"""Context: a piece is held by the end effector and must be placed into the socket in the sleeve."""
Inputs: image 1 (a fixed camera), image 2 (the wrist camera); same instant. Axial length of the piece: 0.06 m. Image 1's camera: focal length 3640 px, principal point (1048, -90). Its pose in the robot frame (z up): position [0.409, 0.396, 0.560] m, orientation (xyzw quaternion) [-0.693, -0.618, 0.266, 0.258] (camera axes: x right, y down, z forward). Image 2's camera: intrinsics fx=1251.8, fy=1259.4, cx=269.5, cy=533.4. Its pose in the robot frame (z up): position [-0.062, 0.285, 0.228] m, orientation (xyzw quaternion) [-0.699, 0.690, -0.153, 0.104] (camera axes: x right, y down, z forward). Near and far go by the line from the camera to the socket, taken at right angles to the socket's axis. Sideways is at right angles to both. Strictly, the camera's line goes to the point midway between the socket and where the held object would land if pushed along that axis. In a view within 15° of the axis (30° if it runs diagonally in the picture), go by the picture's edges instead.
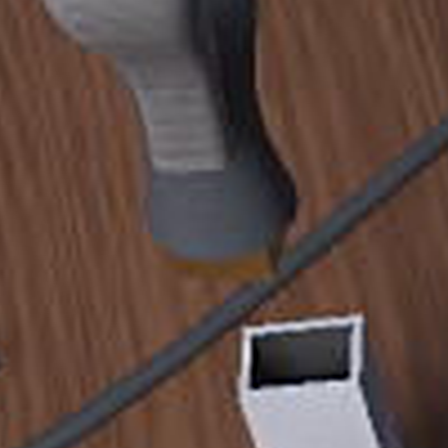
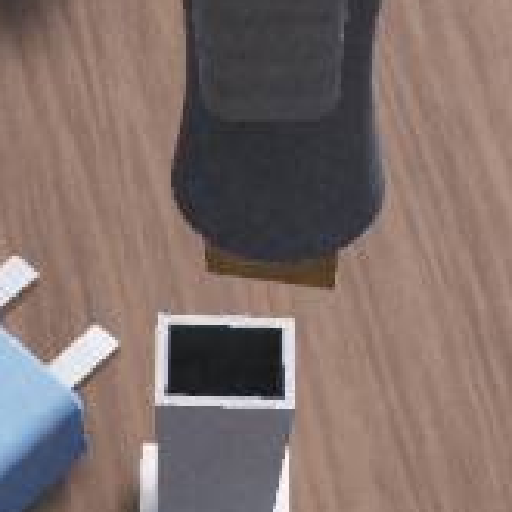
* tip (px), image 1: (233, 256)
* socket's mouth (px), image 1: (301, 356)
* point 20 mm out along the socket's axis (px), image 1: (277, 284)
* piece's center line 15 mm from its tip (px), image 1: (220, 199)
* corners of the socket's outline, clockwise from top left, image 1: (253, 334), (351, 324), (349, 378), (249, 388)
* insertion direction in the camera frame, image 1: [0.05, 0.69, 0.72]
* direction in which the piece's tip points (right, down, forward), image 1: [-0.02, 0.68, 0.73]
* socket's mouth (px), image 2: (225, 361)
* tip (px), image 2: (276, 247)
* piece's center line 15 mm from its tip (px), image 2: (278, 169)
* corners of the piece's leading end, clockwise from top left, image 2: (224, 206), (342, 222), (331, 290), (210, 272)
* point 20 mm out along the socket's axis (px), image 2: (231, 286)
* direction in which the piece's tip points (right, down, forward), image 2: [0.00, 0.37, 0.93]
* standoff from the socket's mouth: 28.9 mm
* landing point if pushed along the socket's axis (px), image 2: (262, 360)
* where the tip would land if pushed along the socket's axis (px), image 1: (269, 361)
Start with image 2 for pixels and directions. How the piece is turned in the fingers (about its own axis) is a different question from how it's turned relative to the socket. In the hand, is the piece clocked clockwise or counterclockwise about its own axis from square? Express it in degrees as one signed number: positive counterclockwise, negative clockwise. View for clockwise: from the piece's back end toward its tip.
-9.4
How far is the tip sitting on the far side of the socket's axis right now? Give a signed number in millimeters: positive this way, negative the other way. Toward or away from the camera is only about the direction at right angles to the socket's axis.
0.8
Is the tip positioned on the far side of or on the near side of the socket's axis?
far side
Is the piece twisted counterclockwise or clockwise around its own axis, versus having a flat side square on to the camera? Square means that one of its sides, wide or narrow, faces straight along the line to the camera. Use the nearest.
clockwise
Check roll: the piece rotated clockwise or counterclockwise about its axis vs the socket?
clockwise
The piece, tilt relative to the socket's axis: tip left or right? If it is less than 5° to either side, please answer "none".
none
